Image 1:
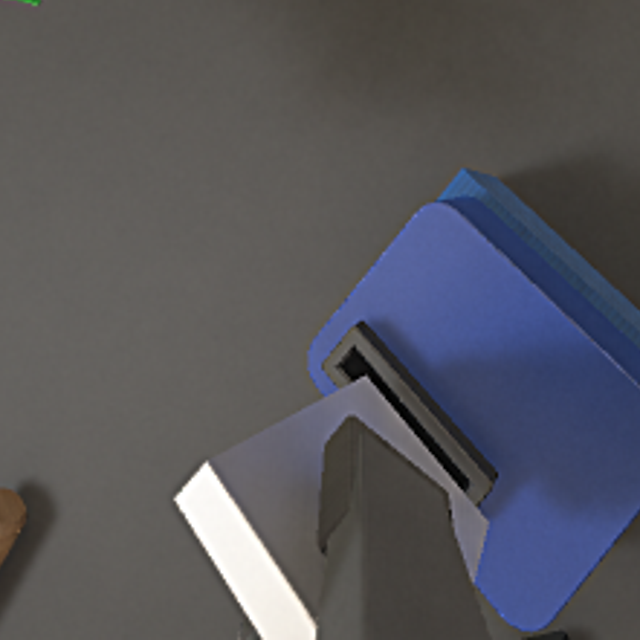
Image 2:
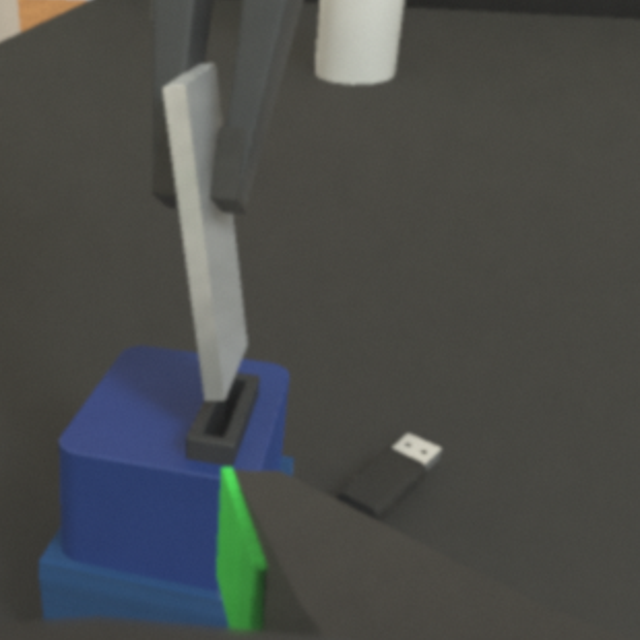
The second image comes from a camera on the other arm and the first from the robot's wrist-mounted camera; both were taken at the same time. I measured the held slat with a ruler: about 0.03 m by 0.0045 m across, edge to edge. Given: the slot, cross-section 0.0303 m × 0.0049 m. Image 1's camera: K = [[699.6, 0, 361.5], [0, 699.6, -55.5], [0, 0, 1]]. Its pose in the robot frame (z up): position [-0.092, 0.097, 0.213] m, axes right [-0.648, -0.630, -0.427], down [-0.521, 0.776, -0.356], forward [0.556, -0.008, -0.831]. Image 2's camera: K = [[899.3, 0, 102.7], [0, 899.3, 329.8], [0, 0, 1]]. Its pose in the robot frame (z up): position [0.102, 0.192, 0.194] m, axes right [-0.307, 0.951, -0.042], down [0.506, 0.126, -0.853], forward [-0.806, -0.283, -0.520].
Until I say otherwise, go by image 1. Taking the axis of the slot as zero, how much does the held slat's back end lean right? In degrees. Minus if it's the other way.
5
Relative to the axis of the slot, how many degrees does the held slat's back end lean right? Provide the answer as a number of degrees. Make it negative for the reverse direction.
5
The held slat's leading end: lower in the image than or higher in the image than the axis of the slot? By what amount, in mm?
Lower, 3 mm
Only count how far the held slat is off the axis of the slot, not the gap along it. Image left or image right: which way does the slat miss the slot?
Image right
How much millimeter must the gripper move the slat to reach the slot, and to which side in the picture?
4 mm to the left
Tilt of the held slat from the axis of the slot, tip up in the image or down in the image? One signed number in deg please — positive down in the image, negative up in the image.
8
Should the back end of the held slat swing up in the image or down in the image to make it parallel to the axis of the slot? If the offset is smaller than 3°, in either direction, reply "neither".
Down
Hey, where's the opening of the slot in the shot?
x=401, y=423
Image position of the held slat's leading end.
x=415, y=455
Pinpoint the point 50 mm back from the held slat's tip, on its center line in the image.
x=343, y=552
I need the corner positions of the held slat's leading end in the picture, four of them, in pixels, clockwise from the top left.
x=366, y=375, x=489, y=522, x=471, y=545, x=349, y=394
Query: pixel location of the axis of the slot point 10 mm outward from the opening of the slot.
x=385, y=442
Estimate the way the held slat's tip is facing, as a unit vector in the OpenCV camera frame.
[0.24, 0.41, 0.88]
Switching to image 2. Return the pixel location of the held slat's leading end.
x=227, y=371
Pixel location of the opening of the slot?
x=225, y=404
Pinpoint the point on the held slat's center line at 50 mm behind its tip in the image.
x=202, y=167
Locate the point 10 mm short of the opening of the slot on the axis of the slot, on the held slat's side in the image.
x=228, y=366
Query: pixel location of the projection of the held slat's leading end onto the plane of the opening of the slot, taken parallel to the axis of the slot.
x=226, y=394
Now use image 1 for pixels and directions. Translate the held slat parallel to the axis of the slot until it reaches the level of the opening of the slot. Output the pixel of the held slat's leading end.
x=424, y=443
